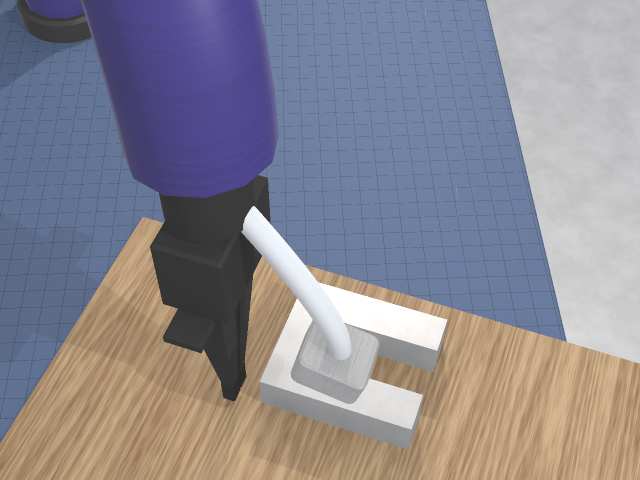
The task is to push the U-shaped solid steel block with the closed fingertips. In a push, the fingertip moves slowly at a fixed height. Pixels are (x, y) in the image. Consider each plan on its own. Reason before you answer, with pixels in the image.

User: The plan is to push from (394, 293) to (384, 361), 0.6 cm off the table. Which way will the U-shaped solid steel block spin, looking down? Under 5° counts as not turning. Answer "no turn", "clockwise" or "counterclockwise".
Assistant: Center of mass: (347, 358)
Looking along the push, its line passes 2.5 cm left of the center of mass.
Pushing on the left turns it clockwise.
Answer: clockwise

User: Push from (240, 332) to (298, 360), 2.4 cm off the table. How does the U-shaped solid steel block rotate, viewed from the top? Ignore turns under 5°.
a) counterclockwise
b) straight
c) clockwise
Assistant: Center of mass: (347, 358)
Looking along the push, its line passes 2.2 cm right of the center of mass.
Pushing on the right turns it counterclockwise.
Answer: a

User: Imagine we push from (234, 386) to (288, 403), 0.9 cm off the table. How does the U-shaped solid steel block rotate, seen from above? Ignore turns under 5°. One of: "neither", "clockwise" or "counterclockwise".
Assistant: Center of mass: (347, 358)
Looking along the push, its line passes 4.3 cm right of the center of mass.
Pushing on the right turns it counterclockwise.
Answer: counterclockwise
